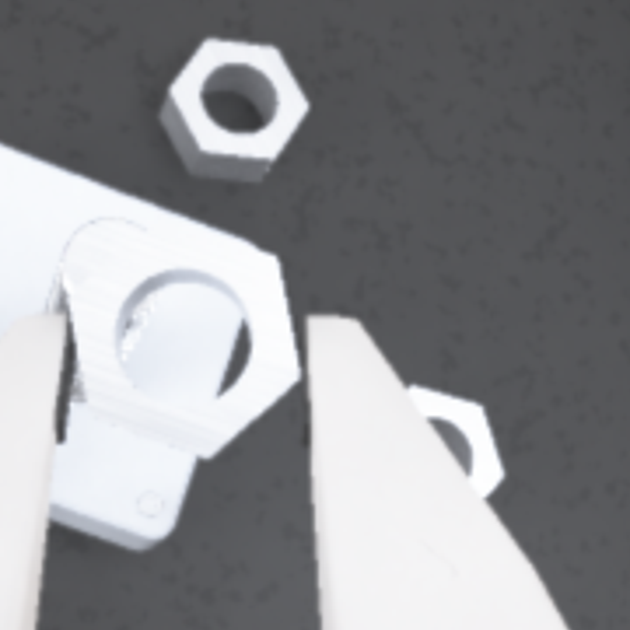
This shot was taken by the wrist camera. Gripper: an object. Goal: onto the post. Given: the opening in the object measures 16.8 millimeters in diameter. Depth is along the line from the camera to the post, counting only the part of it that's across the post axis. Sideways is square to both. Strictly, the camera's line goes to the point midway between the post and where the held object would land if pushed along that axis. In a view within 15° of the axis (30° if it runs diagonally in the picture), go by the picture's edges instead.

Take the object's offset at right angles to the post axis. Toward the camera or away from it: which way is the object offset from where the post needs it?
Toward
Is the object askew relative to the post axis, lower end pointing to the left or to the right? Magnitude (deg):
Right, 6 deg
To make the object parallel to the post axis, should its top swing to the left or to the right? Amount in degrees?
Right, 6 deg
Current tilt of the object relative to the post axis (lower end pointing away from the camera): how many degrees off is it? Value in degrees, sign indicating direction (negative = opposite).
15
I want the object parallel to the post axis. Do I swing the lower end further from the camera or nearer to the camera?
Nearer
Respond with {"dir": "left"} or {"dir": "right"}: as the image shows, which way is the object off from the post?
{"dir": "right"}
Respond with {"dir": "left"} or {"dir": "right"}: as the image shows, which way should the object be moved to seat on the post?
{"dir": "left"}
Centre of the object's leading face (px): x=186, y=347
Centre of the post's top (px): x=114, y=266
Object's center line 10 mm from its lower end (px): x=184, y=339
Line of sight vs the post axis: 20 deg
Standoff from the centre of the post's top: 18.2 mm
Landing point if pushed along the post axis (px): x=163, y=380
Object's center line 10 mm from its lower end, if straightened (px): x=201, y=325
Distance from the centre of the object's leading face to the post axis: 18.3 mm
